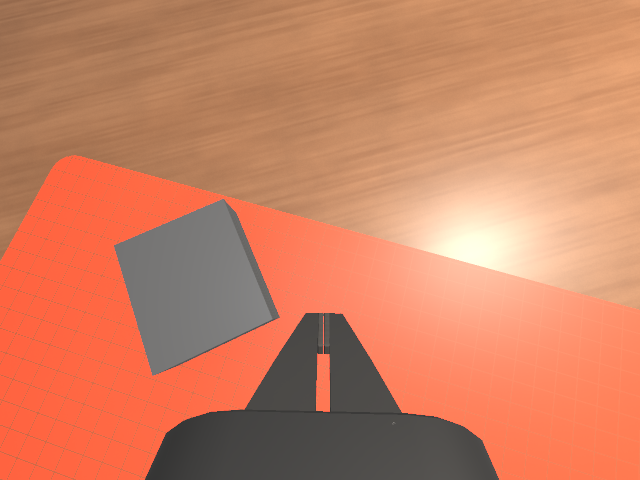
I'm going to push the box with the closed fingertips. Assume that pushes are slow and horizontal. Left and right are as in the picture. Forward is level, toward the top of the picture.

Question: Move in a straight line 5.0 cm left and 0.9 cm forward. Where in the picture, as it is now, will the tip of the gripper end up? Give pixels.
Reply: (222, 297)

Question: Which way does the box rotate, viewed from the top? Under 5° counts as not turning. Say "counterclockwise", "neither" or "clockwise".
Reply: clockwise
